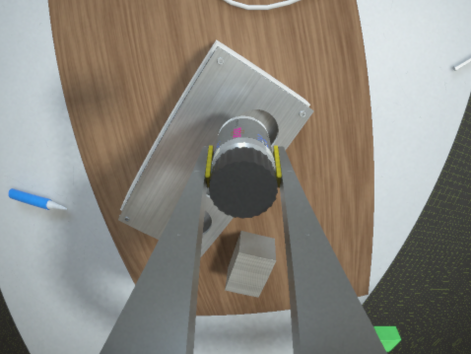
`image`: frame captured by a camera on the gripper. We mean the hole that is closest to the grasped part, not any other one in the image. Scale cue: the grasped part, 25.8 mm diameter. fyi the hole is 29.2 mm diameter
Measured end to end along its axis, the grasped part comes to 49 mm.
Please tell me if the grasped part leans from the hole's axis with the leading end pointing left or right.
Right
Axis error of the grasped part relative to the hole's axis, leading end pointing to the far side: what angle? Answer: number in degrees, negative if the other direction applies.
2
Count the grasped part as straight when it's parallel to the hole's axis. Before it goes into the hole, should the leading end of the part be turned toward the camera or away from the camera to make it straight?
toward
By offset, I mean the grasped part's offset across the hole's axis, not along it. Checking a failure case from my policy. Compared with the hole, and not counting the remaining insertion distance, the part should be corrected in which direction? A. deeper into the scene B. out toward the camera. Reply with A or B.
A
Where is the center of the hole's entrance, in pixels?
(254, 132)
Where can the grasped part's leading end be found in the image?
(243, 138)
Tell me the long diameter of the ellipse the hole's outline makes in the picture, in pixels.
48 px
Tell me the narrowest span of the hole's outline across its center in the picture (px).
44 px
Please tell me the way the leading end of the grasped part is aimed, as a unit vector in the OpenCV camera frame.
[0.00, -0.33, 0.94]
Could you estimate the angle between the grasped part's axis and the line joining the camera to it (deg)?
22 deg
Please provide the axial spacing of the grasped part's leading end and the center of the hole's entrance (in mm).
24.4 mm
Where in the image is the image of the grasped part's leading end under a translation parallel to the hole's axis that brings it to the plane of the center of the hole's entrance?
(239, 122)
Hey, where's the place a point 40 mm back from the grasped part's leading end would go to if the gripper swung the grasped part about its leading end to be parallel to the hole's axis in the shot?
(253, 179)
